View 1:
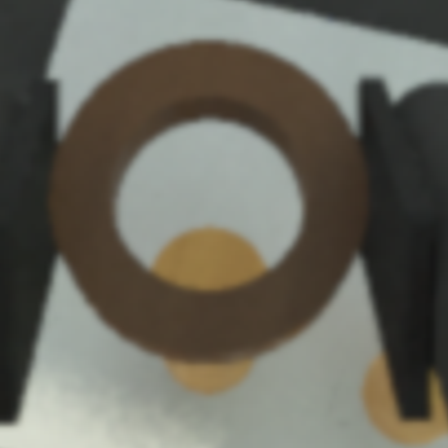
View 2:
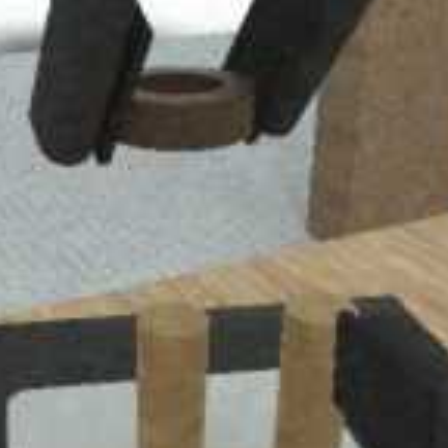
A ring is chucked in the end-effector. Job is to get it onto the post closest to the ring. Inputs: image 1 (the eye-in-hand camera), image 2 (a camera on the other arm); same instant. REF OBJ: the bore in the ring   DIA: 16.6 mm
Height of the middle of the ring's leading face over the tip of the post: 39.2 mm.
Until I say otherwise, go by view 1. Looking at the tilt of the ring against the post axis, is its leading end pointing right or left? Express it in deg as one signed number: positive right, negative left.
0
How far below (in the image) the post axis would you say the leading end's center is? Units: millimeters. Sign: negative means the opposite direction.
-0.8
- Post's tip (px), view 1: (209, 288)
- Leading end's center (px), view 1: (209, 210)
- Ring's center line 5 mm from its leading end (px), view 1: (209, 198)
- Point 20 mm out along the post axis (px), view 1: (209, 257)
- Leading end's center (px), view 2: (175, 128)
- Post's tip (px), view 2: (173, 318)
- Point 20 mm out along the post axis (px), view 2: (175, 226)
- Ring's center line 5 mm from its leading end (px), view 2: (176, 101)
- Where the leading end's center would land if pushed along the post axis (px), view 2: (171, 316)
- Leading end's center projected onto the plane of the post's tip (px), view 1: (209, 281)
